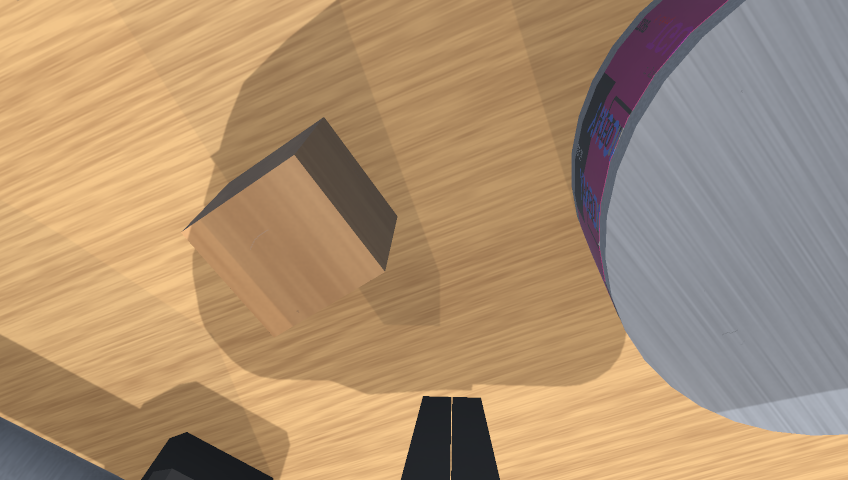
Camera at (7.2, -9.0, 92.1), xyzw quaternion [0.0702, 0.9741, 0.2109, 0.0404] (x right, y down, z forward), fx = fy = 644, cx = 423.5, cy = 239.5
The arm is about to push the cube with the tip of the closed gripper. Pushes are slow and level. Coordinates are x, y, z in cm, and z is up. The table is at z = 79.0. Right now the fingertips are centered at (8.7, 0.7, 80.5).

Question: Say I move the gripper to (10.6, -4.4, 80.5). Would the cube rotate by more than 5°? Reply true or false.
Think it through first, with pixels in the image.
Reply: The push goes from (451, 417) to (321, 225).
In the image, it goes mostly up.
The center of mass is at (299, 223).
The push's line passes right of the center of mass.
Pushing up, right of the center of mass, turns it counterclockwise.
Answer: true

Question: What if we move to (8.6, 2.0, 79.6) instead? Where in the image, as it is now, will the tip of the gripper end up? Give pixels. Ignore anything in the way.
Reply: (461, 436)

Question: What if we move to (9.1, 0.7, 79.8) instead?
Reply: (434, 400)
